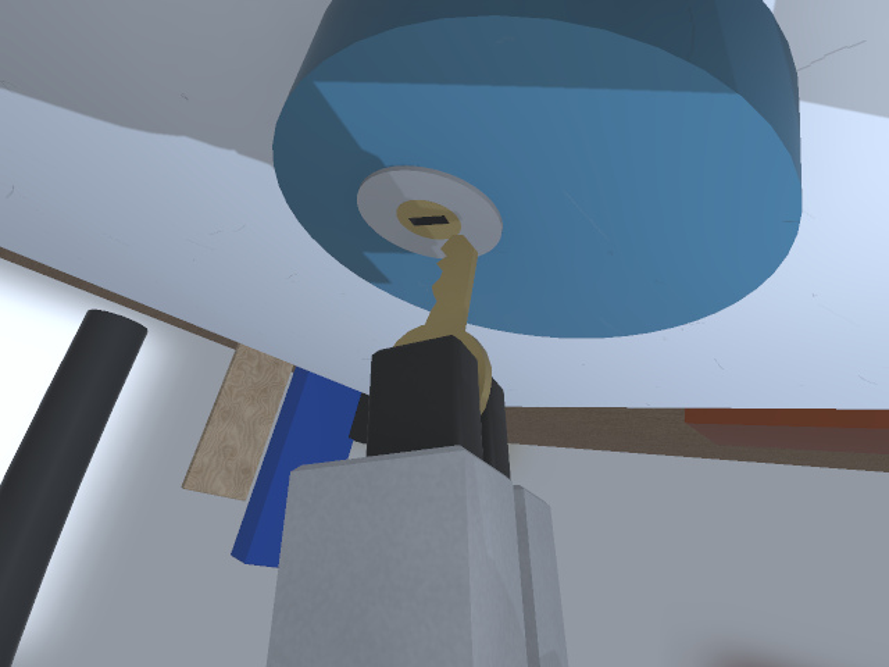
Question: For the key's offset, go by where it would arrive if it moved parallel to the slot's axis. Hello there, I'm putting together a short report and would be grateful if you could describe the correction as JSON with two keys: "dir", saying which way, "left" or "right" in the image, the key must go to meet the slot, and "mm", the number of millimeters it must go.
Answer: {"dir": "left", "mm": 7.2}
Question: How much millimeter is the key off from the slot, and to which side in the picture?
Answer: 7.2 mm to the right
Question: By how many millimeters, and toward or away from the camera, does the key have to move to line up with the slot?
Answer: 3.7 mm away from the camera.
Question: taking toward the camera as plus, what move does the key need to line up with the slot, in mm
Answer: -3.7 mm
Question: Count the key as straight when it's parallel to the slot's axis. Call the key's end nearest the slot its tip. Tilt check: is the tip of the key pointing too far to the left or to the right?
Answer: left
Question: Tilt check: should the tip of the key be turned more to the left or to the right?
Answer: right
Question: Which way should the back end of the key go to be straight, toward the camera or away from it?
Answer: Toward the camera, by 6°.
